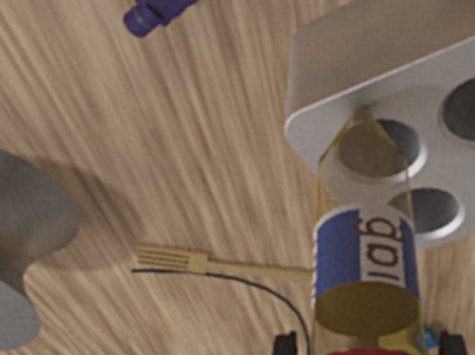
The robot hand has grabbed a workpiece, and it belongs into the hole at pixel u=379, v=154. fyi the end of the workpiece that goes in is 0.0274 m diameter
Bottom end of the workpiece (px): (360, 116)
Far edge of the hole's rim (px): (380, 181)
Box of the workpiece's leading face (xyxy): [350, 108, 371, 124]
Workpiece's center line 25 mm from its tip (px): (362, 172)
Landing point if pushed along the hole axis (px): (360, 115)
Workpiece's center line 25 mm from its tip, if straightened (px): (362, 173)
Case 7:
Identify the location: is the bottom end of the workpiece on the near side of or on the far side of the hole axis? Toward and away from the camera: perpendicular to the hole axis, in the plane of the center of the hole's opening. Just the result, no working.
Near side
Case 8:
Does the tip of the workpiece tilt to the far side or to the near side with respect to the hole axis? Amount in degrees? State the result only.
Far side, 1°
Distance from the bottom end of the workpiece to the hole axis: 19.1 mm
